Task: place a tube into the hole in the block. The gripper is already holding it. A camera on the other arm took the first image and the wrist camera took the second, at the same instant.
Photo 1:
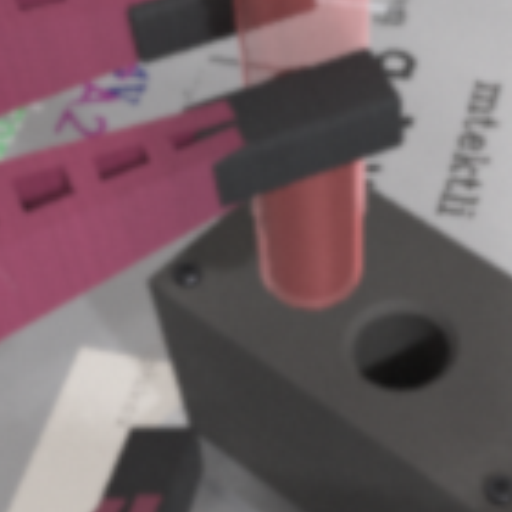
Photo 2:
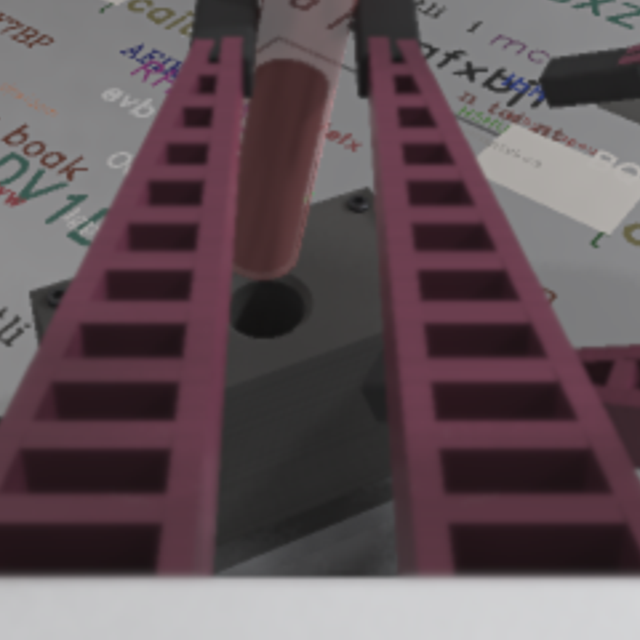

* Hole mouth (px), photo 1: (400,344)
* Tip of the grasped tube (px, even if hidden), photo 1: (311,267)
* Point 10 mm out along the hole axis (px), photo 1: (398,311)
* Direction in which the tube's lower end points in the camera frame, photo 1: [-0.10, 0.39, 0.91]
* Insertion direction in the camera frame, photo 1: [-0.02, 0.53, 0.85]
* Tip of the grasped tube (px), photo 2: (256,253)
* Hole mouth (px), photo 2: (265,303)
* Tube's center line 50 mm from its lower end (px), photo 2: (298,49)
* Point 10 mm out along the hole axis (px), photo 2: (264,270)
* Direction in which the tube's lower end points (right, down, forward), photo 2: [-0.17, 0.84, 0.52]
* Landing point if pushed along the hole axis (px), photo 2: (259,353)
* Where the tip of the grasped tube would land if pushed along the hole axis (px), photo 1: (325,369)
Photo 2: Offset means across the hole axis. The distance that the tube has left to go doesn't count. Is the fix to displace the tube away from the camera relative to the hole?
Yes
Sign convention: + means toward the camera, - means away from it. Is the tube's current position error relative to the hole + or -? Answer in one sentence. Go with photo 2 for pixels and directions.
The error is +.
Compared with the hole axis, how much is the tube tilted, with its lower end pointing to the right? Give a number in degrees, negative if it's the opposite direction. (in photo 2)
-10
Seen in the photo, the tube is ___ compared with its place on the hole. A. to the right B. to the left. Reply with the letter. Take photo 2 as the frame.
B
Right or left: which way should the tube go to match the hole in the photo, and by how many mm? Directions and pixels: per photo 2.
Right, 1.6 mm
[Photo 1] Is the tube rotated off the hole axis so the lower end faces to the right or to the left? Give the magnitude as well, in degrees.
Left, 3°
